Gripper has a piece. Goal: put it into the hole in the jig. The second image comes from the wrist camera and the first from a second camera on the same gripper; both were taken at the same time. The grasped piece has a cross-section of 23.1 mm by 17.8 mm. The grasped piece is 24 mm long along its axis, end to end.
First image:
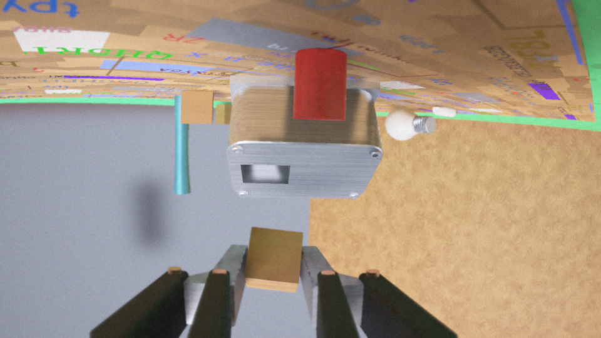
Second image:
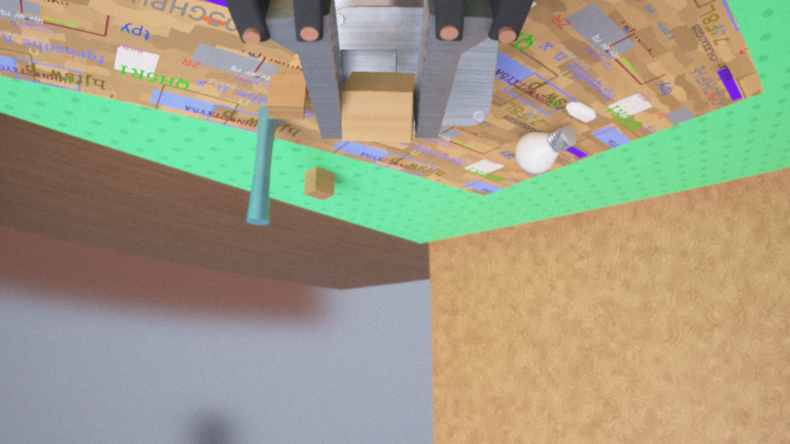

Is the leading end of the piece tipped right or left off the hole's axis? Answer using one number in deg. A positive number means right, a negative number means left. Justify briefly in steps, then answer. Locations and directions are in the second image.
Leading end at (383, 94)
20 mm back along its center line: (377, 113)
If it were straight, that would be at (384, 115)
The difference has a component of 6.5 px left
At about 3.03 px/mm, that's 6.5 / 3.03 = 2.1 mm
Its tail end leans asin(2.1 / 20) = 6° that way, so its leading end points right
Answer: 6
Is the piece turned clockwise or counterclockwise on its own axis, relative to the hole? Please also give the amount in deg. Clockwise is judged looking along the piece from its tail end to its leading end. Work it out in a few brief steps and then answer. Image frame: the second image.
Across its leading end, its midline runs from (352, 94) to (415, 95)
Matched to the hole, that would run from (352, 93) to (415, 96)
So it's rolled about 0°
Answer: 0°
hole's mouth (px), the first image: (265, 174)
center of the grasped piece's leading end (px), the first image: (277, 236)
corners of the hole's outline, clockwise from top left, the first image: (240, 164), (290, 165), (288, 183), (243, 182)
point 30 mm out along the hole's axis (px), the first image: (263, 230)
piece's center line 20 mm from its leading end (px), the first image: (272, 277)
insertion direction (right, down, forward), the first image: [-0.02, -0.86, 0.51]
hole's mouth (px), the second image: (368, 69)
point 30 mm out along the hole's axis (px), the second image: (366, 92)
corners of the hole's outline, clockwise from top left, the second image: (340, 49), (397, 48), (396, 89), (341, 90)
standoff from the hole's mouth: 33.0 mm
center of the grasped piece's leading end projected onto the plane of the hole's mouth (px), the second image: (383, 69)
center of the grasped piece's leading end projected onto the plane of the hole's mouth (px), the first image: (277, 174)
